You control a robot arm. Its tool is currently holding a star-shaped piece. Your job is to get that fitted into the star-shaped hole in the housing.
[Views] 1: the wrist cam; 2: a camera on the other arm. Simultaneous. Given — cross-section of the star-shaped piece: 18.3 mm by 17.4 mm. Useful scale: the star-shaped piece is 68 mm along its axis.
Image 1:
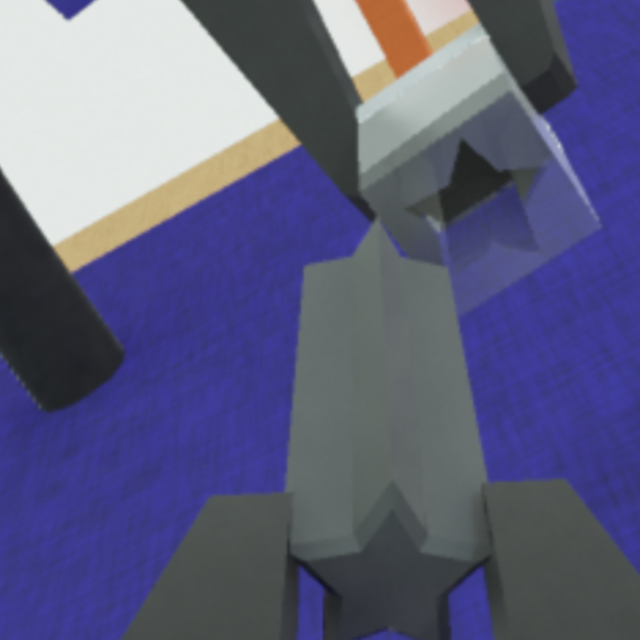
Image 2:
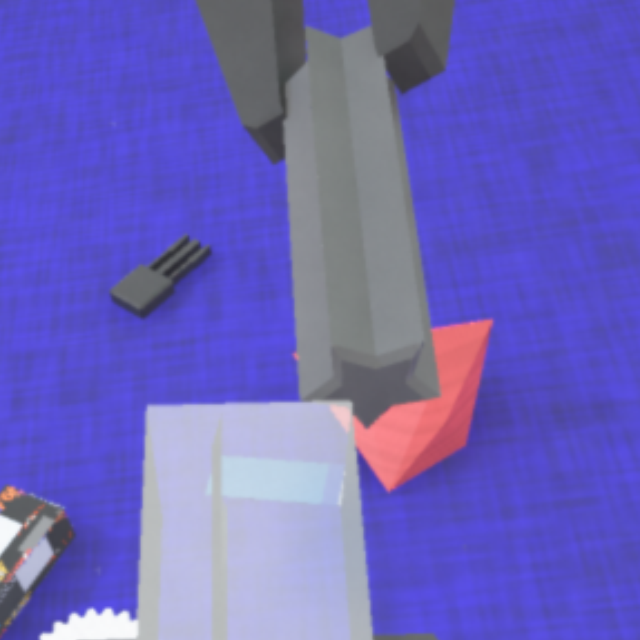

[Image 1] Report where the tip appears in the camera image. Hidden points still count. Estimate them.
(375, 284)
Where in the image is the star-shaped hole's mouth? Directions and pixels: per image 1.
(481, 209)
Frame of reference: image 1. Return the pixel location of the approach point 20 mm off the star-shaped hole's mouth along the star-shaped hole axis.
(497, 264)
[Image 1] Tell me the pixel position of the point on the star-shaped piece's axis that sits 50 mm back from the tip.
(384, 478)
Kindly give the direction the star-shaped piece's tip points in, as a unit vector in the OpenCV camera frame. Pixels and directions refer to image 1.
[0.00, -0.43, 0.90]
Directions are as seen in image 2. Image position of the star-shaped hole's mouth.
(250, 461)
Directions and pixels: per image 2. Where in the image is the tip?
(373, 390)
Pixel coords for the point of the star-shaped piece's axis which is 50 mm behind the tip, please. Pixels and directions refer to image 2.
(346, 136)
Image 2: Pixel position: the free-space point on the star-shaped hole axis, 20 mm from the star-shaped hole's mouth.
(247, 343)
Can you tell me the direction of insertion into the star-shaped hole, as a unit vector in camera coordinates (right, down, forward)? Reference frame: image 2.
[0.00, 0.84, -0.55]
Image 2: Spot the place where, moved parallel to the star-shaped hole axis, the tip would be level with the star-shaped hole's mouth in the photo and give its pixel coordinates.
(378, 446)
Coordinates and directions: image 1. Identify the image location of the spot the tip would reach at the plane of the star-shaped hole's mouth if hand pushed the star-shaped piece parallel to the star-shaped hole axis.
(374, 260)
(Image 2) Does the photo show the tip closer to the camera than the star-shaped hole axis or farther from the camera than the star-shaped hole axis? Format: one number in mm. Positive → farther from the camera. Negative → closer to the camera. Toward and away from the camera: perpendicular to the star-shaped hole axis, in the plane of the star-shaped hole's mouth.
-1.3
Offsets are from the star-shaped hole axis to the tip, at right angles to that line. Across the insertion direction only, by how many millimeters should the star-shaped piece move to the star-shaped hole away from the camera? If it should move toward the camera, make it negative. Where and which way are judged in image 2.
+1.3 mm
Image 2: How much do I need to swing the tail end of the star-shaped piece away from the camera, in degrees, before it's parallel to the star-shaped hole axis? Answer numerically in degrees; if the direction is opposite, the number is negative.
1
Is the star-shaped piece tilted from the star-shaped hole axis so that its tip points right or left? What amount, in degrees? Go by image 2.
0°
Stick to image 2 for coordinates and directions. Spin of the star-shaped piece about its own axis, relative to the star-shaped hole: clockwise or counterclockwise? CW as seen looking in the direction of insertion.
clockwise
